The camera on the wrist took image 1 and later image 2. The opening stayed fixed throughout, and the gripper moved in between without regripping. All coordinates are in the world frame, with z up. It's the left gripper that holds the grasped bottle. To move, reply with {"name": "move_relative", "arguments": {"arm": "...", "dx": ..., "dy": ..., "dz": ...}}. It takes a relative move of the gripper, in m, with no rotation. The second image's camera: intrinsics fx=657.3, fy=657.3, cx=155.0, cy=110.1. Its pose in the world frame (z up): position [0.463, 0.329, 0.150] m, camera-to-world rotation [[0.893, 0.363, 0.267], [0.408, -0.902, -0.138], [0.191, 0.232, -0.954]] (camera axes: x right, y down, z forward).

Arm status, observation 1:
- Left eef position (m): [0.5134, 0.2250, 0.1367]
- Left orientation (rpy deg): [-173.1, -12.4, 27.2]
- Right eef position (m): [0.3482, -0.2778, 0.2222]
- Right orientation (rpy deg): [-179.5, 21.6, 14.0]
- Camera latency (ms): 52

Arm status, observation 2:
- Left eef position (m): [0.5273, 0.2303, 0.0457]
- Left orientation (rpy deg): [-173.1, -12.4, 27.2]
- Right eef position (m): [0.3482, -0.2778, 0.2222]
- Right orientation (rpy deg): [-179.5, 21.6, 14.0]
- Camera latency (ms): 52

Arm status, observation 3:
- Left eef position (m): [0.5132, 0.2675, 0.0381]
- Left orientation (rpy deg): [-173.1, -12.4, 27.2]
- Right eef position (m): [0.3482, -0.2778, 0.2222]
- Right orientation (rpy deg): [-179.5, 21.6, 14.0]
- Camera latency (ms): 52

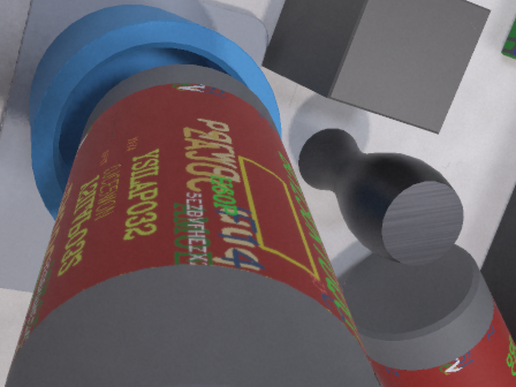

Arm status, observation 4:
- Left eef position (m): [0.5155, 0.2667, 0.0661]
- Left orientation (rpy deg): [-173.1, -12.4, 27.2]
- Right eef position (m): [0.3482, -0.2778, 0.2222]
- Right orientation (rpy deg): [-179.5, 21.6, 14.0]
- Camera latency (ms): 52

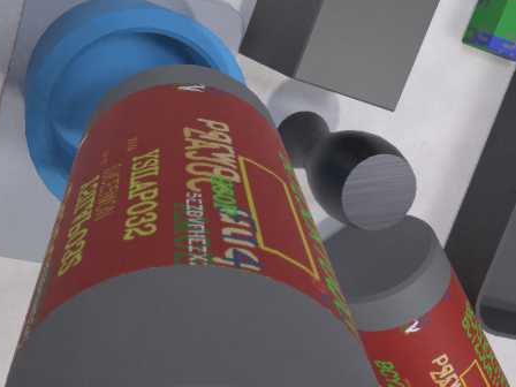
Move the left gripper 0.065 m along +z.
{"name": "move_relative", "arguments": {"arm": "left", "dx": 0.0000, "dy": 0.0000, "dz": 0.0650}}
